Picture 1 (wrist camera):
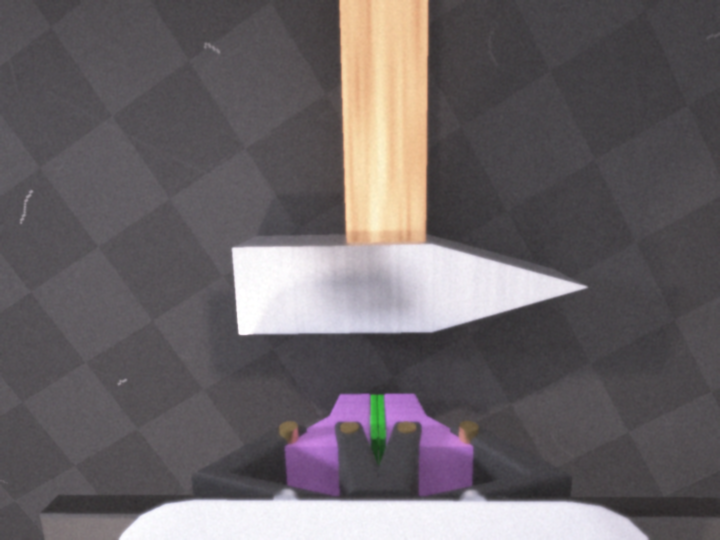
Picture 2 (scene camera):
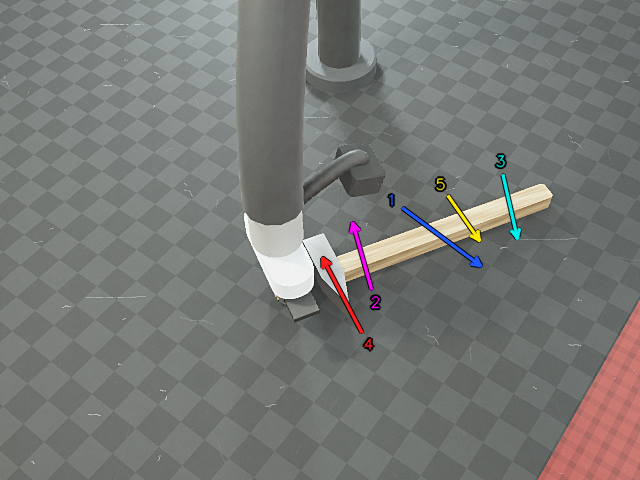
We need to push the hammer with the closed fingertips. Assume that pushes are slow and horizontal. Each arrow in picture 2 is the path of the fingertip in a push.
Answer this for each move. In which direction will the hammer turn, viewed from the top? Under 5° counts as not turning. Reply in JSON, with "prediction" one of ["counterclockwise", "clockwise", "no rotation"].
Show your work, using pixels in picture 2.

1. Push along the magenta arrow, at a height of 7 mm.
Center of mass: [345, 263]
Path: [371, 288] to [352, 223]
Looking along the push, its line passes 18 mm right of the center of mass.
Pushing on the right turns it counterclockwise.
Answer: {"prediction": "counterclockwise"}
